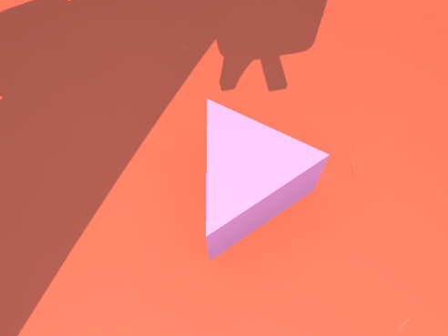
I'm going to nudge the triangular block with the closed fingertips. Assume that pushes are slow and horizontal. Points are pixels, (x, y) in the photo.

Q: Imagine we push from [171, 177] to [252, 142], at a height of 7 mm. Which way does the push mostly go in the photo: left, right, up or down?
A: right

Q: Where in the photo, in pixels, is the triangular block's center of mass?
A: [246, 179]

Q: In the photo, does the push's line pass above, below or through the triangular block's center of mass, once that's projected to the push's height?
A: Above it

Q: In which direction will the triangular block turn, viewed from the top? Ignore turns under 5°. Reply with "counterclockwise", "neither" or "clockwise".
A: clockwise
